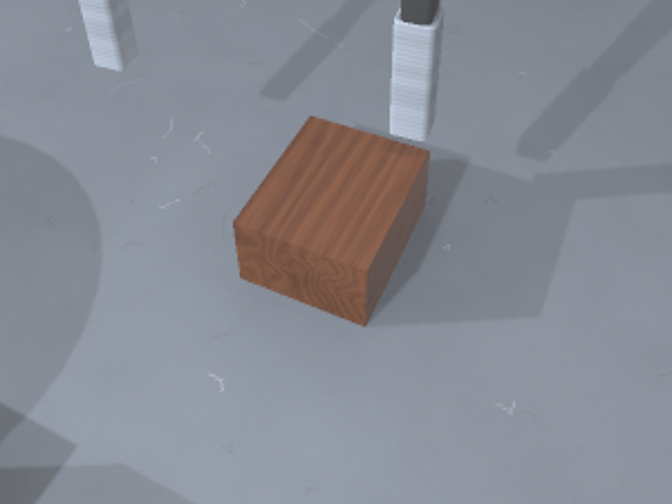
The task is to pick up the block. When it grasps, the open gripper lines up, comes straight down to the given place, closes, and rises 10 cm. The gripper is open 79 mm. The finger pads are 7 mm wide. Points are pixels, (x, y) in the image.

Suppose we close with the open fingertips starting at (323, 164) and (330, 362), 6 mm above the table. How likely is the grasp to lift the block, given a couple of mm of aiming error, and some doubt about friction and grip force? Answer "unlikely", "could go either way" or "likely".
unlikely
